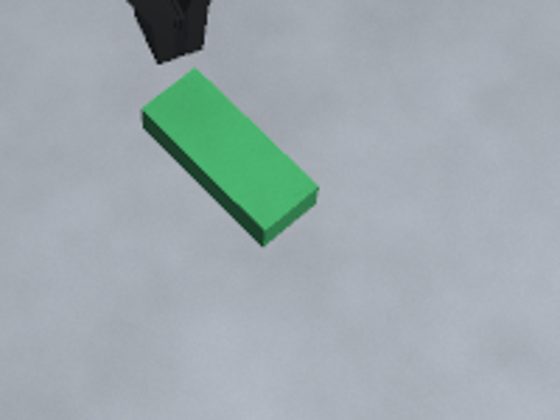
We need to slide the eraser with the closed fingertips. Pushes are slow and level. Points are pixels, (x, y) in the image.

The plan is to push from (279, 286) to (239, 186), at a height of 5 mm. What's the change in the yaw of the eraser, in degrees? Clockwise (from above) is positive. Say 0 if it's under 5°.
0
